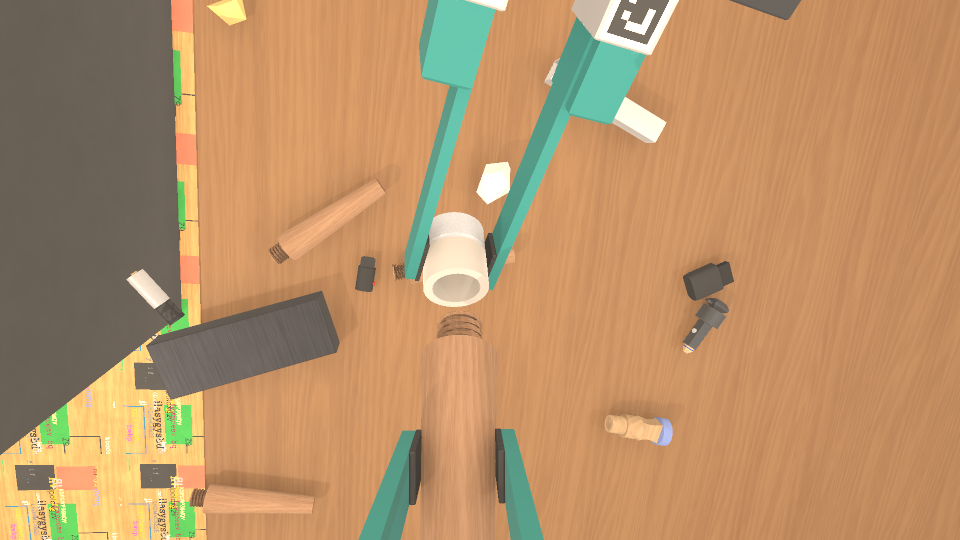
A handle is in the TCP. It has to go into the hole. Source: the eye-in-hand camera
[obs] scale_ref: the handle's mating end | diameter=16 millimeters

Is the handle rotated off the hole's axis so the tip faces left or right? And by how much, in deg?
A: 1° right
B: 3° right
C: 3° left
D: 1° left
B
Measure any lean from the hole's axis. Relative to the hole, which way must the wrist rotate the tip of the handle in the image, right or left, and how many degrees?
Left, 3 degrees
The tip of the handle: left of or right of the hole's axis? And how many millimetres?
right, 0.5 mm
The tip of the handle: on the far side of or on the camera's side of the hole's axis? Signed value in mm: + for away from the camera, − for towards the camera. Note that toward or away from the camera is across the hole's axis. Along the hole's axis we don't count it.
4.8
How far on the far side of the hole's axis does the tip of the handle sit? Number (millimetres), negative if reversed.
4.8
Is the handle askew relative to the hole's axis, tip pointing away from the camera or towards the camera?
away
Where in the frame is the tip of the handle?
(459, 323)
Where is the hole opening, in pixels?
(456, 288)
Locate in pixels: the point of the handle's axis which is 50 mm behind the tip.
(458, 465)
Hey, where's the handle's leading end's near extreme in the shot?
(459, 310)
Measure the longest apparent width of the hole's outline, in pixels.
48 px
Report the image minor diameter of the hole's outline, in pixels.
28 px
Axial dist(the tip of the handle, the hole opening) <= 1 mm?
no
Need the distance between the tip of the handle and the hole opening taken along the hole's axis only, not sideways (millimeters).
11.7 mm
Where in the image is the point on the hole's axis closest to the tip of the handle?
(457, 315)
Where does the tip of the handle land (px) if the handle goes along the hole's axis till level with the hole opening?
(458, 296)
